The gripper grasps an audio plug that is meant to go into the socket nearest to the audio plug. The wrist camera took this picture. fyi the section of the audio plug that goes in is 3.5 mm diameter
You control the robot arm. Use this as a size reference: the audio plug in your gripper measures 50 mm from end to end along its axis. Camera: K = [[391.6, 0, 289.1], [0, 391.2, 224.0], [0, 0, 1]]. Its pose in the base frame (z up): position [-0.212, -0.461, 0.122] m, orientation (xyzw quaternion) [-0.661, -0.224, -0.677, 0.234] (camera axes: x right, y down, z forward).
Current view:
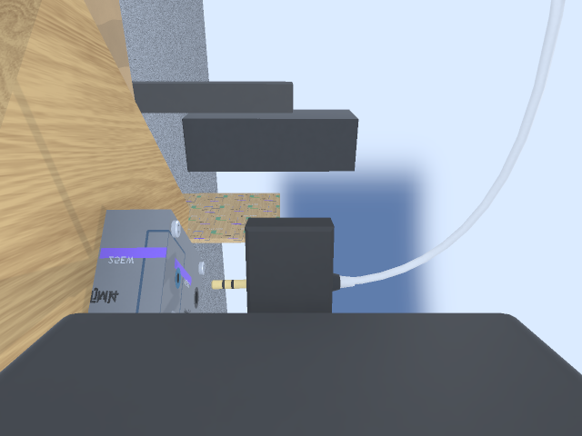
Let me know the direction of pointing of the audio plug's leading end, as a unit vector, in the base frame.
[-0.02, -0.02, -1.00]
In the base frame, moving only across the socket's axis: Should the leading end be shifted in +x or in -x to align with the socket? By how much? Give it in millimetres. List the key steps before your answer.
Move down in the image ≈ -2.7 mm, along [0.49, -0.87, 0.00]
Move away from the camera ≈ -1.0 mm, along [0.87, 0.49, 0.00]
x: -2.7 × 0.49 + -1.0 × 0.87 = -2.2 mm
=> -x, 2.2 mm
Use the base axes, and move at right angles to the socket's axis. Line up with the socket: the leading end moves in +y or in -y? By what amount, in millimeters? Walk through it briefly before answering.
Move down in the image ≈ -2.7 mm, along [0.49, -0.87, 0.00]
Move away from the camera ≈ -1.0 mm, along [0.87, 0.49, 0.00]
y: -2.7 × -0.87 + -1.0 × 0.49 = 1.9 mm
=> +y, 1.9 mm
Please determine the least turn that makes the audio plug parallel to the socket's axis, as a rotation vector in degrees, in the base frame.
[1, -1, 0]
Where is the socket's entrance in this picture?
[178, 278]
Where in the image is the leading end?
[211, 284]
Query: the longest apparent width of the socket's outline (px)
10 px
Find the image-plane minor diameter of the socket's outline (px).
3 px
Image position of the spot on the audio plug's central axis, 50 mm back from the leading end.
[338, 281]
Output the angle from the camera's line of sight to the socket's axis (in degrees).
76°
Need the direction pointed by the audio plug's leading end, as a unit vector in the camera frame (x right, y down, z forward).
[-1.00, 0.01, -0.05]
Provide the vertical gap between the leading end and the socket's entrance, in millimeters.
12.9 mm
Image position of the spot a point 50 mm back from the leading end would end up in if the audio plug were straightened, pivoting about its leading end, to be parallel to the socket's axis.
[339, 283]
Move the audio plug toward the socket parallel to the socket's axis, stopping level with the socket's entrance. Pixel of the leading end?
[178, 285]
